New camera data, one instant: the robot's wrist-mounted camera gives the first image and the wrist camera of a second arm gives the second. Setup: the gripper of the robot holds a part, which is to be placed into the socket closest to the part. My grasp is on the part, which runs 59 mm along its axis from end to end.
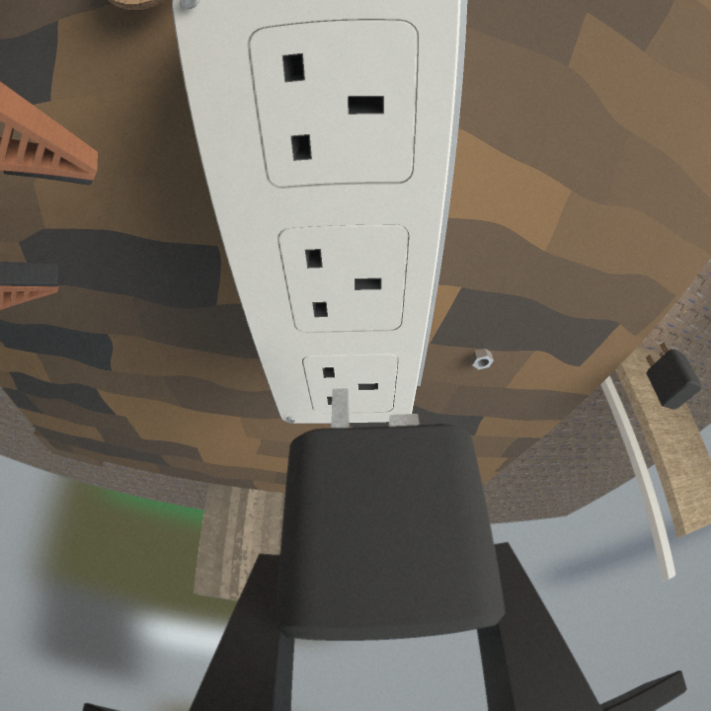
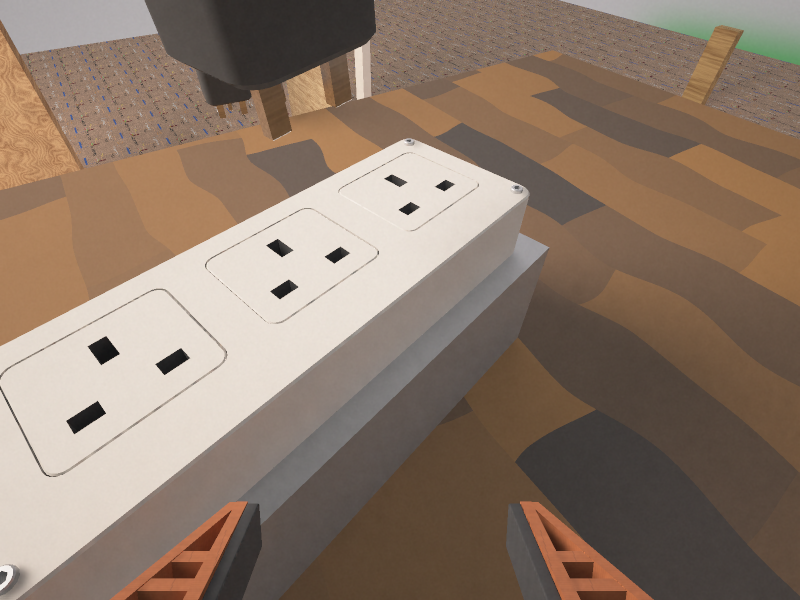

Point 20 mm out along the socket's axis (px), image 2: (283, 207)

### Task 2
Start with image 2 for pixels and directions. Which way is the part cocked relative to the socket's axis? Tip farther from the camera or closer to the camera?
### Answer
Farther

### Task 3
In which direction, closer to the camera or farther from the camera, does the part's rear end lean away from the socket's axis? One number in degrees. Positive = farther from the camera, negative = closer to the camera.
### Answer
-2
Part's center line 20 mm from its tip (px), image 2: (270, 30)
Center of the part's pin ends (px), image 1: (376, 418)
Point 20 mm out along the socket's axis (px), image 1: (344, 327)
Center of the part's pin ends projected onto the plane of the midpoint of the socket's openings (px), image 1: (371, 313)
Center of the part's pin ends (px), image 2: (288, 108)
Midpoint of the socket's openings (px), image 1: (345, 284)
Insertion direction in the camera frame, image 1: [-0.01, -0.76, 0.65]
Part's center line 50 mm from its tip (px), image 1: (386, 599)
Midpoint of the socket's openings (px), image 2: (293, 257)

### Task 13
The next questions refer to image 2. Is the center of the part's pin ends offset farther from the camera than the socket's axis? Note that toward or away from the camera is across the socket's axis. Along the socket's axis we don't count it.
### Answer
Yes

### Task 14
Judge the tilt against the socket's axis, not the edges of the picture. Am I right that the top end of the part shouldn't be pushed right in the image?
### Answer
No

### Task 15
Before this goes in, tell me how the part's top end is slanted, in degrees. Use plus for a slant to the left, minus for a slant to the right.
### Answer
+4°
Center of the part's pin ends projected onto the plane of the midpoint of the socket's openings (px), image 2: (308, 228)

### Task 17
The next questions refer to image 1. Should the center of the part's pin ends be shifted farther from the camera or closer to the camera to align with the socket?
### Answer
Closer

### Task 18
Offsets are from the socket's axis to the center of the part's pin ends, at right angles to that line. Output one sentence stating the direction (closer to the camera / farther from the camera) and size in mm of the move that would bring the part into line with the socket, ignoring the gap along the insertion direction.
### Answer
Move it 13.5 mm closer to the camera.

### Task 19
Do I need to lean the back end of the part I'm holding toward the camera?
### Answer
No.

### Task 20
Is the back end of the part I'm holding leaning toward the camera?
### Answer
Yes.
